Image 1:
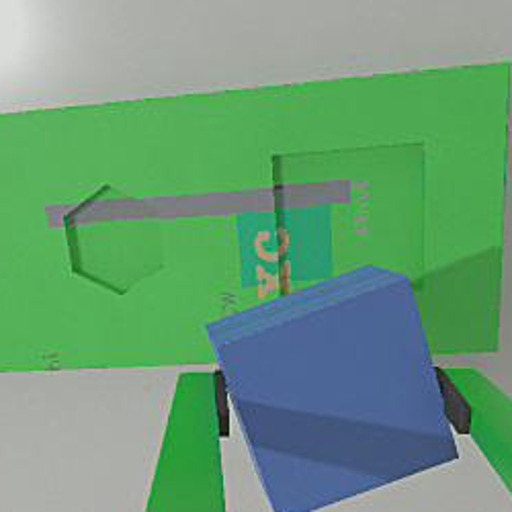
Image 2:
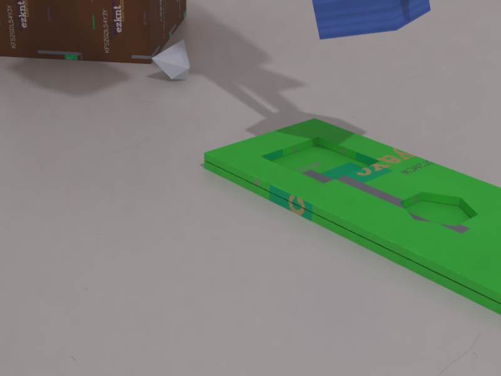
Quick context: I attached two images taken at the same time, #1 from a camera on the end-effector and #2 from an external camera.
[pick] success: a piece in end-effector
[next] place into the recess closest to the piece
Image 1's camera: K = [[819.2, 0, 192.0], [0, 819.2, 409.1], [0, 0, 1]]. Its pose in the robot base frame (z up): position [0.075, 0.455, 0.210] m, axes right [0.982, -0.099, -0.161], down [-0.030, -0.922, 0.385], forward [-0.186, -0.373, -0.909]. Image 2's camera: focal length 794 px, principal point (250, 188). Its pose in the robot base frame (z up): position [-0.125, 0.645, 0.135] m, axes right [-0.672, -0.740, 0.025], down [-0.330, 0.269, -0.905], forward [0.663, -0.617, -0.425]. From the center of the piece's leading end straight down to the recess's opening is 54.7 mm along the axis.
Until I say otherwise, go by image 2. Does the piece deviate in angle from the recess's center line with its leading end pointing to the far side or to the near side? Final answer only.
Near side
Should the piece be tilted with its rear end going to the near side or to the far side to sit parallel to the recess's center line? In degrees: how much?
Near side, 4°
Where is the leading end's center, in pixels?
(375, 25)
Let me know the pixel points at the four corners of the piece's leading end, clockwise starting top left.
(319, 39), (357, 20), (430, 10), (396, 30)
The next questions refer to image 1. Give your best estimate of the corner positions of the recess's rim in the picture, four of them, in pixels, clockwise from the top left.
(271, 155), (424, 141), (423, 291), (280, 299)
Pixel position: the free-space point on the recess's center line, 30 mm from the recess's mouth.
(350, 250)
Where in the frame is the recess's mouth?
(348, 224)
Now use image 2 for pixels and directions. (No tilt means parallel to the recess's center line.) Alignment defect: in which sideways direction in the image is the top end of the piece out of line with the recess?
Left
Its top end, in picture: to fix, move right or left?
right
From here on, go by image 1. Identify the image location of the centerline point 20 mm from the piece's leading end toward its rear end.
(338, 401)
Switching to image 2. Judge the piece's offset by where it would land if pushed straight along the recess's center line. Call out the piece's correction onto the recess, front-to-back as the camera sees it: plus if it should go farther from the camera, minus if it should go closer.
-8.8 mm
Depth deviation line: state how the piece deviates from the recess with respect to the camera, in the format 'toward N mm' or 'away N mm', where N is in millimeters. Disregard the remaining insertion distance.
away 8.8 mm
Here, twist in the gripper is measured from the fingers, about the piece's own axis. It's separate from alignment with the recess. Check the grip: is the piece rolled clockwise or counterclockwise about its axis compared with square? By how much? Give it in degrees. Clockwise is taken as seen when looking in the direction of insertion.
Counterclockwise, 19°
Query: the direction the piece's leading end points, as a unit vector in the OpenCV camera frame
[0.22, 0.92, 0.32]
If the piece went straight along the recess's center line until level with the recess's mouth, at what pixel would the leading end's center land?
(363, 154)
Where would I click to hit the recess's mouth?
(320, 158)
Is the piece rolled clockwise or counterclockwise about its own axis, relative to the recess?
Counterclockwise
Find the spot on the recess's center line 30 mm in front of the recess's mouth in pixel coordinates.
(325, 89)
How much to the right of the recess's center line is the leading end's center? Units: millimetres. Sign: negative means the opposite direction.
17.8
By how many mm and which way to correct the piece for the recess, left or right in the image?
17.8 mm left
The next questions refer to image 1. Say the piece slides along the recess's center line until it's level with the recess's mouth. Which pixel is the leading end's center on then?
(318, 299)
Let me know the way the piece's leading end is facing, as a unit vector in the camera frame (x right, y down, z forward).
[-0.08, -0.26, 0.96]
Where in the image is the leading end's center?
(312, 375)
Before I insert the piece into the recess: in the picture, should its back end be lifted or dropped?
Dropped
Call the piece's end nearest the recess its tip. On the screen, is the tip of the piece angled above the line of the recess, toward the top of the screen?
No
